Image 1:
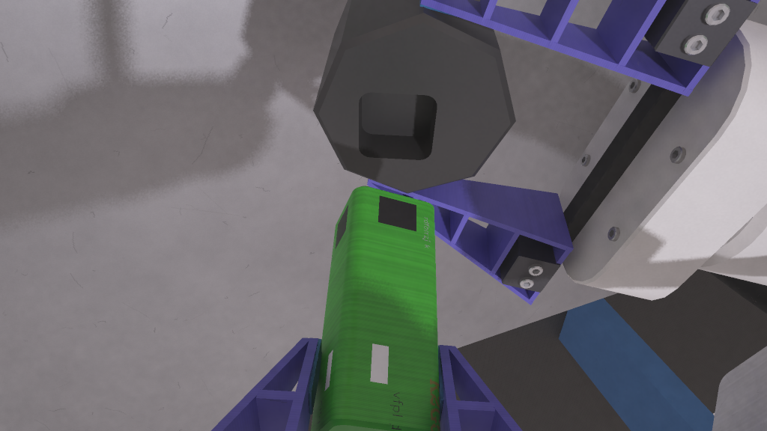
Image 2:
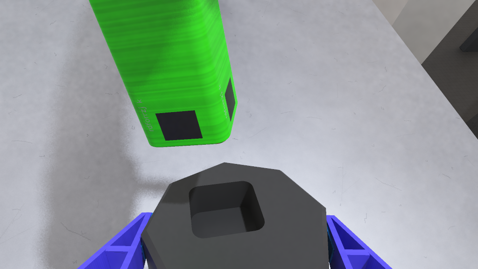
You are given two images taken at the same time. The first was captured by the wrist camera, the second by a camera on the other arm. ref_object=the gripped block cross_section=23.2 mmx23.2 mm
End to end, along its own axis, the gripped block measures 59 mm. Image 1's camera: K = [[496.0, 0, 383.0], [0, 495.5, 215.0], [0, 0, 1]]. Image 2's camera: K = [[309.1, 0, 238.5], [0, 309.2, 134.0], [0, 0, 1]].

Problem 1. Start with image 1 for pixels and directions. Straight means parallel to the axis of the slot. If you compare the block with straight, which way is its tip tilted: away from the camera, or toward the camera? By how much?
Toward the camera, 11 degrees
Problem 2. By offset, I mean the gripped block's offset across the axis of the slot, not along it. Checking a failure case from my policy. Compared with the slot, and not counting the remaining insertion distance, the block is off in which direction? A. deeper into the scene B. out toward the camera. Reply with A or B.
A
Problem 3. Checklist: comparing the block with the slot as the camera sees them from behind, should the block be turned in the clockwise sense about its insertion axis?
No
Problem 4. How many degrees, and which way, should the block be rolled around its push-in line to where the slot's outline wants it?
18° counterclockwise.
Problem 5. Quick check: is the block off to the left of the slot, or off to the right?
It's off to the left.
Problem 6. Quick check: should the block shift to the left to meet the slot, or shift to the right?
It should shift to the right.
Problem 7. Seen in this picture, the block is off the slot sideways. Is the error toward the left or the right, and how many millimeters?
Toward the left, 2.7 mm
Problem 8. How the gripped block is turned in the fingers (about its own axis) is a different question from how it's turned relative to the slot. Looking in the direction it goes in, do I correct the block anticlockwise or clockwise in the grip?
anticlockwise
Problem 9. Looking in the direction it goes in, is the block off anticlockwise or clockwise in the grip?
clockwise
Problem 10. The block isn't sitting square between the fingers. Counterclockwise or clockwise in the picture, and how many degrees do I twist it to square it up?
Counterclockwise, 18°
